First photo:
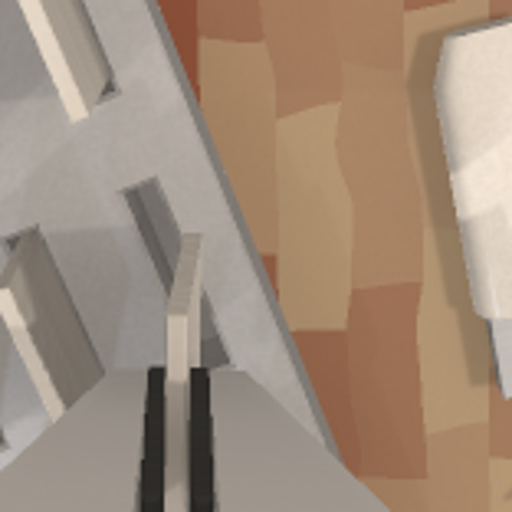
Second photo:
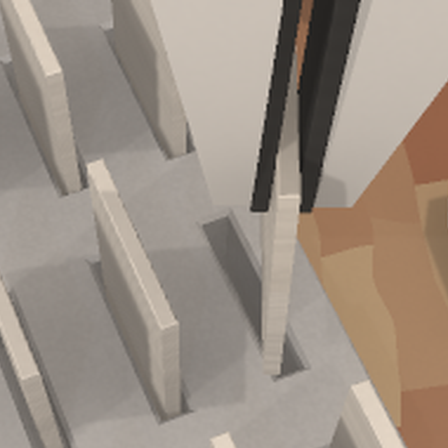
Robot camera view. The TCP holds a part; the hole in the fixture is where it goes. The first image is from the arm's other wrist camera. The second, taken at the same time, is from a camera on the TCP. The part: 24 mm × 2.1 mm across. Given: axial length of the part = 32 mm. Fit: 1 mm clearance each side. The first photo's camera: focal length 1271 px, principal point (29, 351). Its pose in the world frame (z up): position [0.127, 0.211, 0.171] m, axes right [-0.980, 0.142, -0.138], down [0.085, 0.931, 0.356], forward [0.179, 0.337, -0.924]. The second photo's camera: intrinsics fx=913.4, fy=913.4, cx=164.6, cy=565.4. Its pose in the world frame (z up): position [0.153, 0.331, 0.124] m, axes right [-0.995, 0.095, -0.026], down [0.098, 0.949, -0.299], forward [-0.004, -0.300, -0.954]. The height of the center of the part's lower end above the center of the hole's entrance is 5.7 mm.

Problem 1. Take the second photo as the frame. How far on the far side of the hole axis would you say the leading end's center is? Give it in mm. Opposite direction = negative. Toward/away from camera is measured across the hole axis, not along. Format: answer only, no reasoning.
-3.7

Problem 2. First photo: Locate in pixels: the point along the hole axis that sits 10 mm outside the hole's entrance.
(175, 306)

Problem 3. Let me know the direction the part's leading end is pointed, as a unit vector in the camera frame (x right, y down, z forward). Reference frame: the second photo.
[0.06, 0.31, 0.95]

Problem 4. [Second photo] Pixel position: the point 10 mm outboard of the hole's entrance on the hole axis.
(256, 244)

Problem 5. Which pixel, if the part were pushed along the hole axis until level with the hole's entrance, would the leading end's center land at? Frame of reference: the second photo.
(266, 317)

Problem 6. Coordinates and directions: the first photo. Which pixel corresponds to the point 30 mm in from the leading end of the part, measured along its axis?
(175, 422)

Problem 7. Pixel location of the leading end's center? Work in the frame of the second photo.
(269, 292)

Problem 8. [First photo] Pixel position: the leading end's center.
(191, 326)

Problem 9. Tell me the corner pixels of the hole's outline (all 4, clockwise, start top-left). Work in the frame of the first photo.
(122, 194), (153, 182), (230, 364), (200, 375)

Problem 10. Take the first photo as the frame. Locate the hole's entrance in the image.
(177, 281)

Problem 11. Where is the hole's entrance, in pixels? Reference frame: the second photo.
(251, 291)

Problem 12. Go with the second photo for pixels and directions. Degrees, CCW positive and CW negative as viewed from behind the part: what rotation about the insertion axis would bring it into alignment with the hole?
23°

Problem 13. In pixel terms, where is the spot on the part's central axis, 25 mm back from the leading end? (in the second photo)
(282, 147)

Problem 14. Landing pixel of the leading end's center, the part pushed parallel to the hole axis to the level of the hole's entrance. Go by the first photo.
(192, 311)
